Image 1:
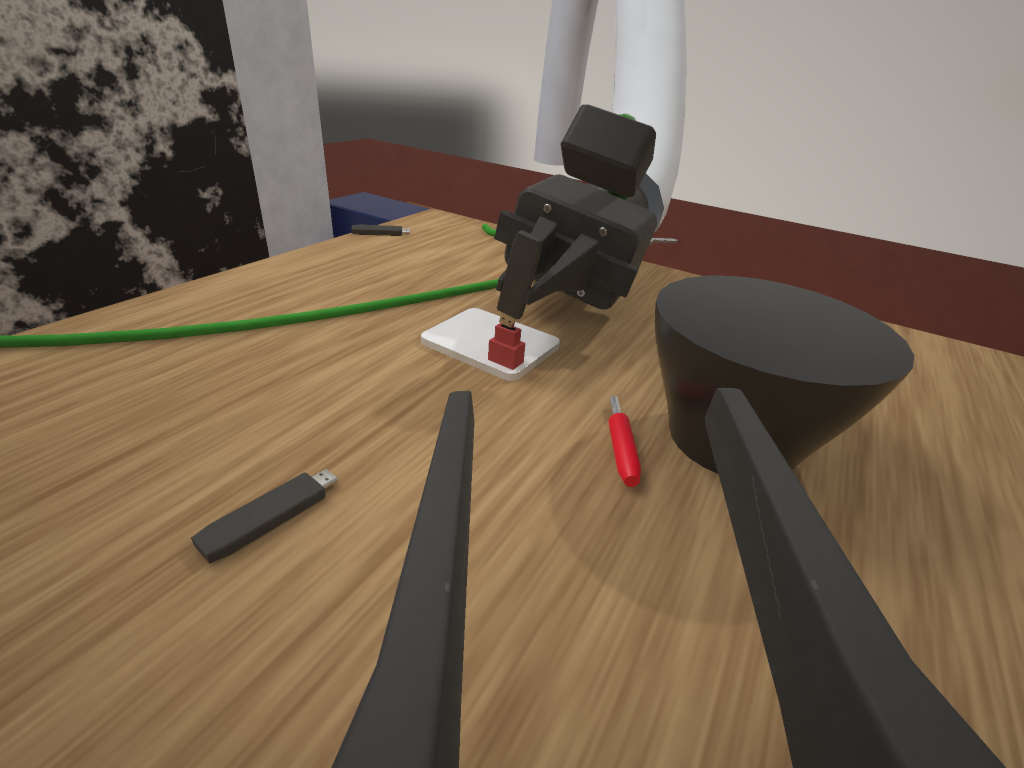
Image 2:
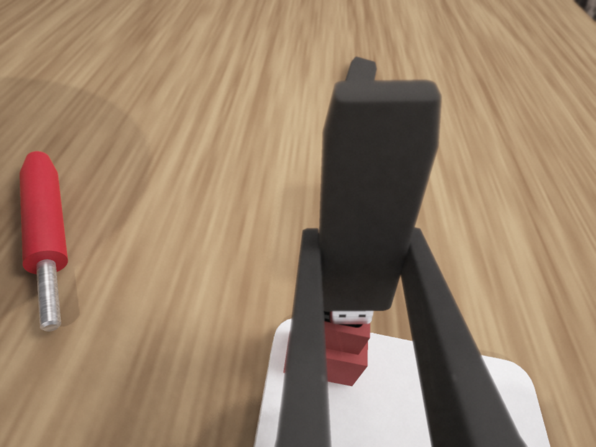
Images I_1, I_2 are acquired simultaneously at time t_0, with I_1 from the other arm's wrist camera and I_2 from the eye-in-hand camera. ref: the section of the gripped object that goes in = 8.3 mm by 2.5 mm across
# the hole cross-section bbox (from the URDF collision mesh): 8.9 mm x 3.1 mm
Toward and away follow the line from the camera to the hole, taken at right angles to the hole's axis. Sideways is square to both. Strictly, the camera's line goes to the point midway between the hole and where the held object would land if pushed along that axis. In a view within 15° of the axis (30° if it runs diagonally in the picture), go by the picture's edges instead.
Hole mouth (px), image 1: (508, 327)
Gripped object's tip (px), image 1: (506, 324)
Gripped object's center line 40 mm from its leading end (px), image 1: (525, 252)
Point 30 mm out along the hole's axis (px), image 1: (512, 270)
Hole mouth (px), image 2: (341, 317)
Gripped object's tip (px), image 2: (350, 318)
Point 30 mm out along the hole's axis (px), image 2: (394, 215)
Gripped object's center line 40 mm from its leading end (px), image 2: (377, 151)
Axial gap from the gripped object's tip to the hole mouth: 0.9 mm
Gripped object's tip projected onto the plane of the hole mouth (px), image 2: (349, 321)
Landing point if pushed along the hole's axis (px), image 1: (506, 326)
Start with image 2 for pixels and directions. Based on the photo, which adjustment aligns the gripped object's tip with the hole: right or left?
Left
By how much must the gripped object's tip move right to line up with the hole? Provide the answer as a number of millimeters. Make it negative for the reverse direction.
-1.6
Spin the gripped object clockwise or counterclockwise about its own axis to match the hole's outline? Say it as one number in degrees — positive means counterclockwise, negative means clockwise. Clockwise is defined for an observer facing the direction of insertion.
-7
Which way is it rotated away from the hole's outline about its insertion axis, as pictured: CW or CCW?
CCW
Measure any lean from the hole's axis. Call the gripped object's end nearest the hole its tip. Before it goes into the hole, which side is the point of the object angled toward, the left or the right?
It's angled toward the right.
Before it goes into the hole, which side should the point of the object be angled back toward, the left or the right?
It should be angled back toward the left.
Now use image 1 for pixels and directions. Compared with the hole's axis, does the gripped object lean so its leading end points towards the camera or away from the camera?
Away
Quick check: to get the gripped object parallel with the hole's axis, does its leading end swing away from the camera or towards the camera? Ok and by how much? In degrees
Towards, 6°
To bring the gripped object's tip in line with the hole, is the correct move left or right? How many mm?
Right, 1.2 mm
